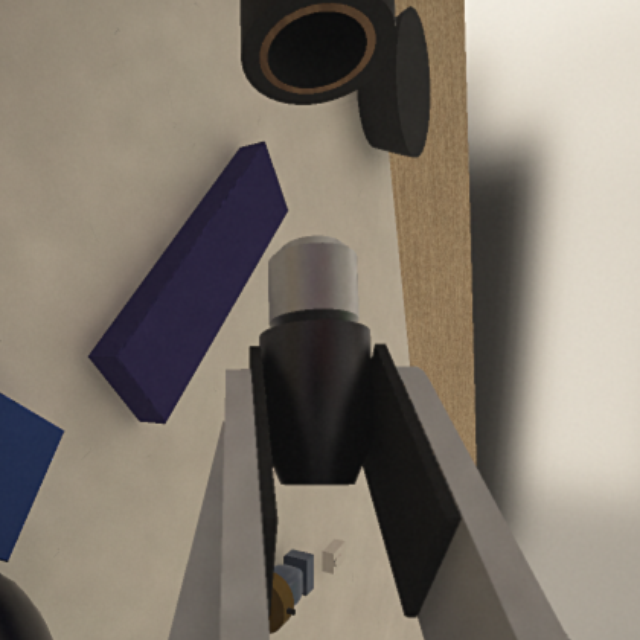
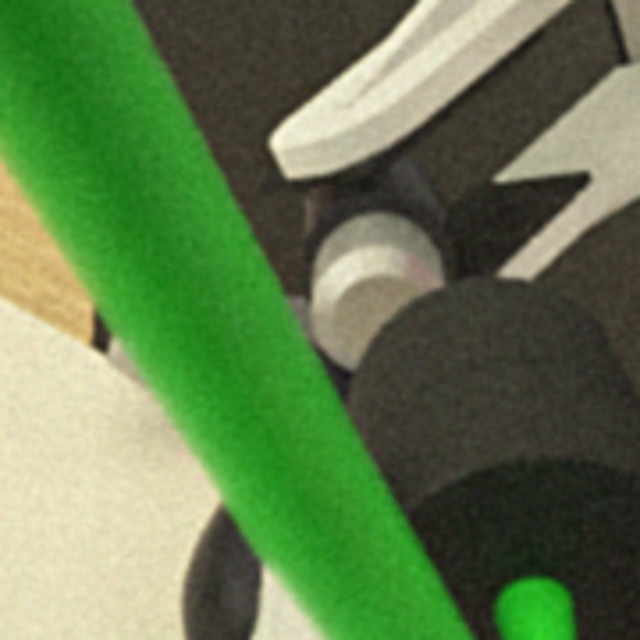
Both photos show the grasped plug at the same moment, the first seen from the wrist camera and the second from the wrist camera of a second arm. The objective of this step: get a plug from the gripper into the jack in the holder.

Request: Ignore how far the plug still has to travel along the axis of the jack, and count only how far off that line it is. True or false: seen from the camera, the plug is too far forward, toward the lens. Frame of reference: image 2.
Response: False
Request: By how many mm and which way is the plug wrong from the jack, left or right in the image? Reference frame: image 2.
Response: 7.9 mm left
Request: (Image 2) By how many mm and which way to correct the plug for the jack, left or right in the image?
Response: 7.9 mm right
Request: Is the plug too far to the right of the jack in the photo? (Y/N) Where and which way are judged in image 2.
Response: N
